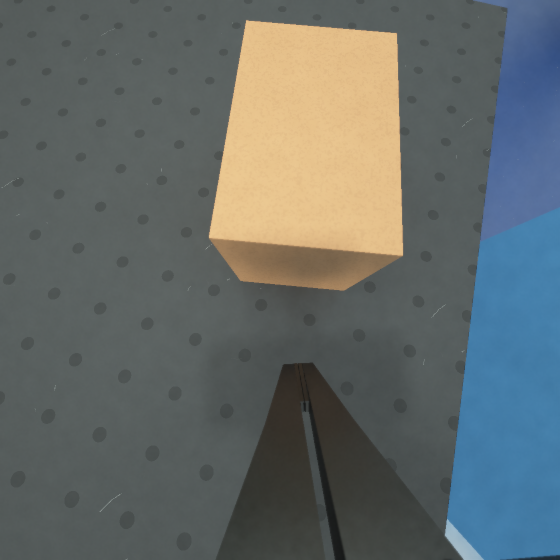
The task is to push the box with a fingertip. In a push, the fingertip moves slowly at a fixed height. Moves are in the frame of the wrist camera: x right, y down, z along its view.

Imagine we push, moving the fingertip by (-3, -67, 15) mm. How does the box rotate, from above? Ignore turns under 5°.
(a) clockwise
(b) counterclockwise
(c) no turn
c

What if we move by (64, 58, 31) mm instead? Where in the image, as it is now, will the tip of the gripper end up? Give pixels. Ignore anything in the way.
(390, 436)

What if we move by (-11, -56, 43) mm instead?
(278, 265)

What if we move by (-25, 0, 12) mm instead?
(253, 359)

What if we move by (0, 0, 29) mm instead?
(294, 350)

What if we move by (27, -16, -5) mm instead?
(351, 338)

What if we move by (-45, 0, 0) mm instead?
(212, 367)

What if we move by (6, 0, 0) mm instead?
(309, 367)
